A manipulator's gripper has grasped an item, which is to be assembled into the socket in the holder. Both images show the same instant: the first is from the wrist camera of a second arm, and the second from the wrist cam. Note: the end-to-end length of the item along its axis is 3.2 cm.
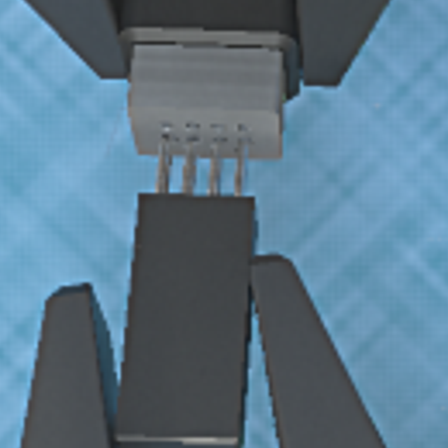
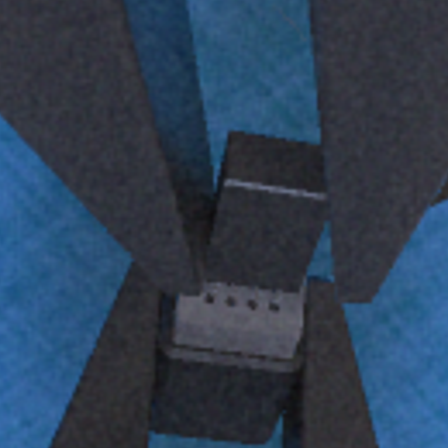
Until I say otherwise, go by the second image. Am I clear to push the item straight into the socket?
Yes. It's lined up and straight, so guide it straight in.

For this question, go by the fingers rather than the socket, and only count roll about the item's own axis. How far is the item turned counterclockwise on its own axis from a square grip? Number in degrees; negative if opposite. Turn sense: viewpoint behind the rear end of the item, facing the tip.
-0.6
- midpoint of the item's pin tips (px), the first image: [204, 153]
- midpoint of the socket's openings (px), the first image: [206, 133]
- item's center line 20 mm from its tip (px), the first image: [189, 335]
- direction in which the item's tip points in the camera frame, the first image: [-0.01, -0.91, 0.42]
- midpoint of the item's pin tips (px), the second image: [245, 285]
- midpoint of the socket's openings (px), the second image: [242, 292]
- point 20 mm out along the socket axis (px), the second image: [263, 221]
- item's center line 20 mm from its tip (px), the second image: [267, 213]
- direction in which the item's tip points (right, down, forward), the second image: [-0.29, 0.27, 0.92]
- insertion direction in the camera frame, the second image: [-0.29, 0.27, 0.92]
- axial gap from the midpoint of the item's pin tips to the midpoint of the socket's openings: 0.22 cm
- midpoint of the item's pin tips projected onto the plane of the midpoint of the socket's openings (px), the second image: [243, 292]
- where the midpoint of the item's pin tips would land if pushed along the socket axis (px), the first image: [205, 133]
